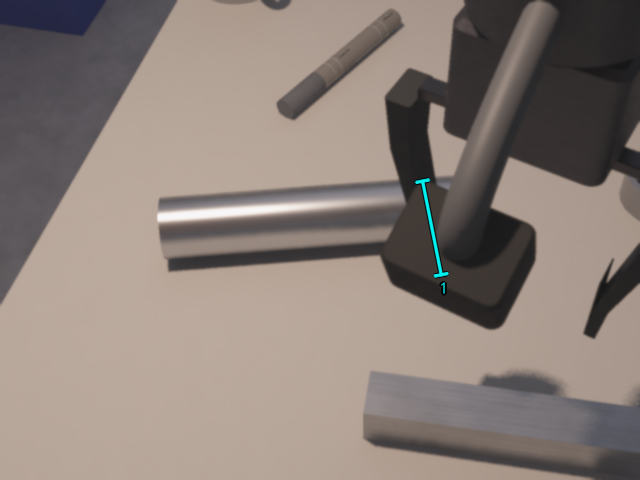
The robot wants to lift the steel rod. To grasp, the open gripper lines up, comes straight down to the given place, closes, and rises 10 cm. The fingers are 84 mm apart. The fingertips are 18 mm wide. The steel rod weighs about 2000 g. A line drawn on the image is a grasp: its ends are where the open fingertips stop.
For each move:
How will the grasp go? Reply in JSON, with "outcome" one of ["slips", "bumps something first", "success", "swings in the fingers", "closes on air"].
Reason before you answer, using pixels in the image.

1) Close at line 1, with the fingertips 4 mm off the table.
Open fingertips: (422, 181) and (441, 274)
Way in: clear.
The fingers overlap it by 37 mm from their tips.
Width at the pads: 40 mm
Once gripped, the pads press on it head-on.
Weight: about 2000 g
Center of mass: (311, 216), 80 mm horizontally from the middle of where it's gripped
That's more twist than the pads can resist.
Answer: {"outcome": "swings in the fingers"}
